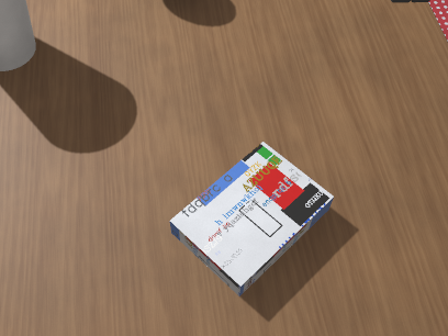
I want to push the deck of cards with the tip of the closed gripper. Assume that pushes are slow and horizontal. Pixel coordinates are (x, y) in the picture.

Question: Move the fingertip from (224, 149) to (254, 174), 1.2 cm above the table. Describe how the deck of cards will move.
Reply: It slides, and turns clockwise by about 20° (seen from above).
